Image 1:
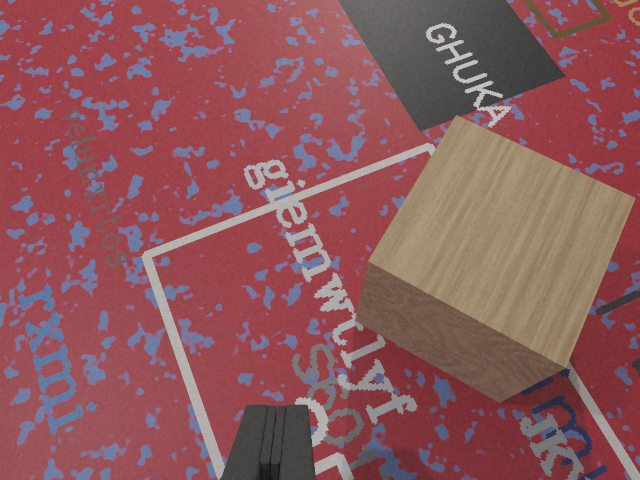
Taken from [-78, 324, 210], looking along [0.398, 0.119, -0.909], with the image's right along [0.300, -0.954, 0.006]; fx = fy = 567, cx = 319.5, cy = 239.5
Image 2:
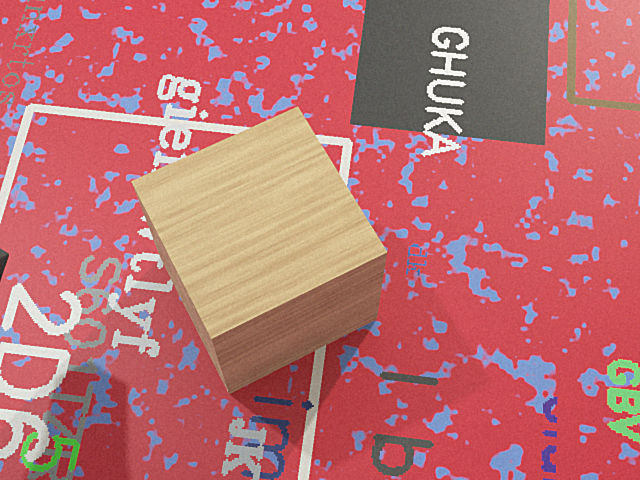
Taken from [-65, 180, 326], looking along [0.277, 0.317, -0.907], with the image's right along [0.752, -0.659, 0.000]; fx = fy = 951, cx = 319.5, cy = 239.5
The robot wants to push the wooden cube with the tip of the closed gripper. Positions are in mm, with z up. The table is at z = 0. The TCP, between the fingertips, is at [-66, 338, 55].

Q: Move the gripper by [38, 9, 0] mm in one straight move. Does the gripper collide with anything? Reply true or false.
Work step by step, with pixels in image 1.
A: Path of the gripper's tip: [277, 430] to [292, 288]
Height above the table: 55 mm to 55 mm
Nothing is in the way.
Answer: false
